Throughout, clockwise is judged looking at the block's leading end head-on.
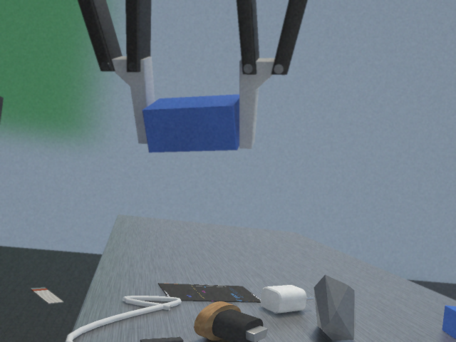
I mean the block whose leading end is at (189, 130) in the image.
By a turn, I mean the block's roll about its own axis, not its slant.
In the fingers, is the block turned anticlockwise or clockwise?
Anticlockwise

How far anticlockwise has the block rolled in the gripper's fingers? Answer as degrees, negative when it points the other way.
5

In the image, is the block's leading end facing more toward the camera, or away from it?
Toward
